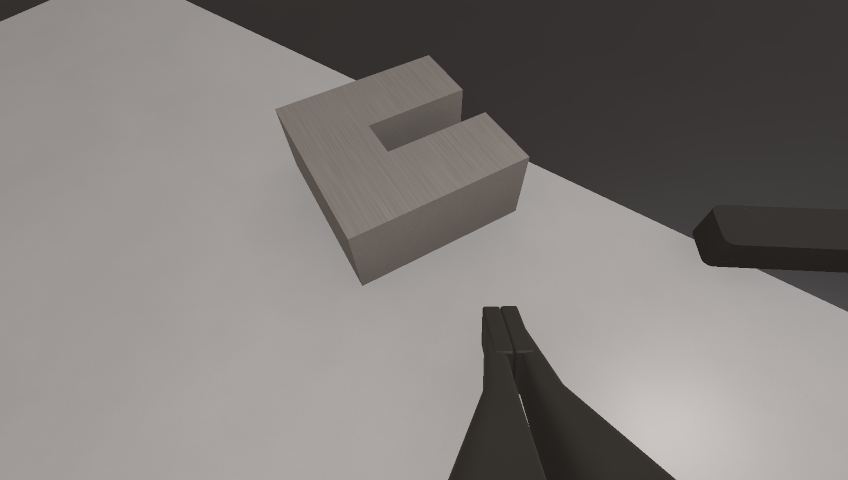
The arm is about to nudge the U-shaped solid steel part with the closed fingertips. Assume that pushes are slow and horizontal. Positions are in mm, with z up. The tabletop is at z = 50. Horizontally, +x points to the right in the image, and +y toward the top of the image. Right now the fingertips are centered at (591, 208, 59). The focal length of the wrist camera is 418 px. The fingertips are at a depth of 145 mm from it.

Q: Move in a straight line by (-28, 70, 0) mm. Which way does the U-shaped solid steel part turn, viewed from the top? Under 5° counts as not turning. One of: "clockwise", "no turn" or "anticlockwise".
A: anticlockwise

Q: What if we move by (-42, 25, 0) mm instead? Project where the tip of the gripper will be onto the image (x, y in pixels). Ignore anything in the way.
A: (382, 265)
